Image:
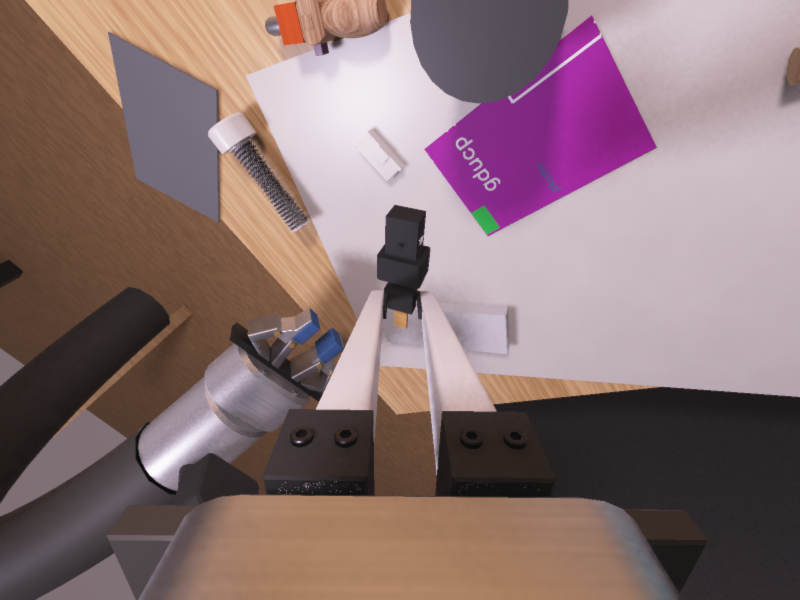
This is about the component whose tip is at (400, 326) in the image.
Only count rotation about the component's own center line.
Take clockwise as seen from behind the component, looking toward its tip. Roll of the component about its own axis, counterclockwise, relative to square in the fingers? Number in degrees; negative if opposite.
-19
